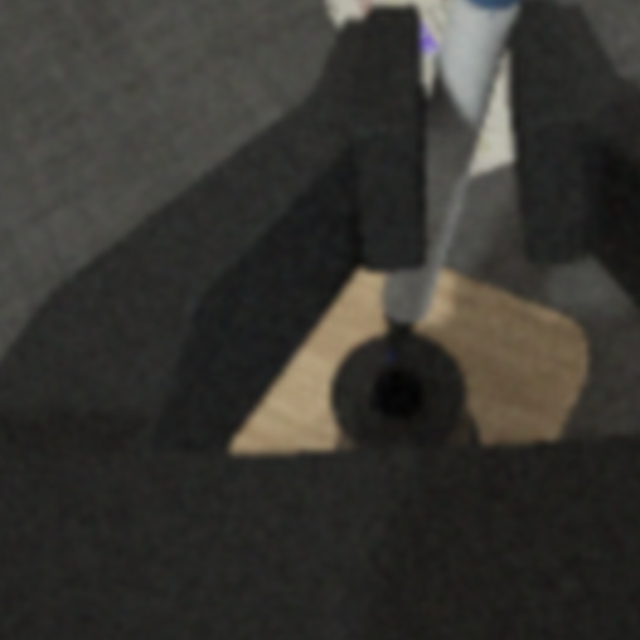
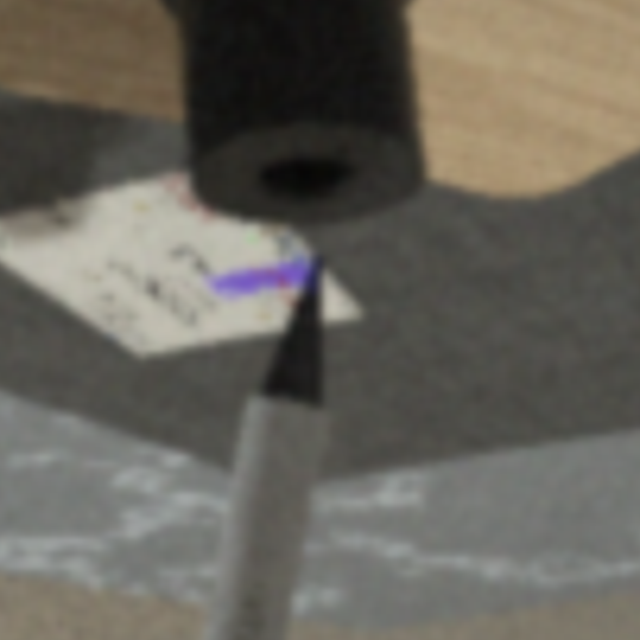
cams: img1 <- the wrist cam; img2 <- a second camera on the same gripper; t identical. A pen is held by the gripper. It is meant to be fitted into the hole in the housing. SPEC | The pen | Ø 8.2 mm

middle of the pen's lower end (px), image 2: (318, 255)

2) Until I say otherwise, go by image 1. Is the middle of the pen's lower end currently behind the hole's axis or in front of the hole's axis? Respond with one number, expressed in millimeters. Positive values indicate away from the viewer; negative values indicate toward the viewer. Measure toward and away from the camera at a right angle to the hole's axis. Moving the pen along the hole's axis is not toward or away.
+2.1

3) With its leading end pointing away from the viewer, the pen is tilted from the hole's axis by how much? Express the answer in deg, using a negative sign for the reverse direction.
-4.4
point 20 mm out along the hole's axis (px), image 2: (321, 364)
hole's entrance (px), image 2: (307, 179)
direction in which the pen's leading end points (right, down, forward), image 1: [-0.20, 0.74, 0.64]
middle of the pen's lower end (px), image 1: (389, 360)
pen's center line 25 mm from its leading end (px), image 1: (414, 267)
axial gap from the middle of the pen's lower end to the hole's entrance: 7.6 mm
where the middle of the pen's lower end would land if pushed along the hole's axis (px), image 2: (312, 187)
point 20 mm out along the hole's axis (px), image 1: (386, 334)

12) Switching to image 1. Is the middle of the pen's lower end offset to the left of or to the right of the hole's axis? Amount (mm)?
0.3 mm left
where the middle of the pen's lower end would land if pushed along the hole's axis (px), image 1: (393, 381)
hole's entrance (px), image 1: (397, 391)
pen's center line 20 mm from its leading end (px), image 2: (281, 446)

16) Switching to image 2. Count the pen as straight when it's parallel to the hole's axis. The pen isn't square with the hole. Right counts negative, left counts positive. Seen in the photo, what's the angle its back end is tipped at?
14.4°
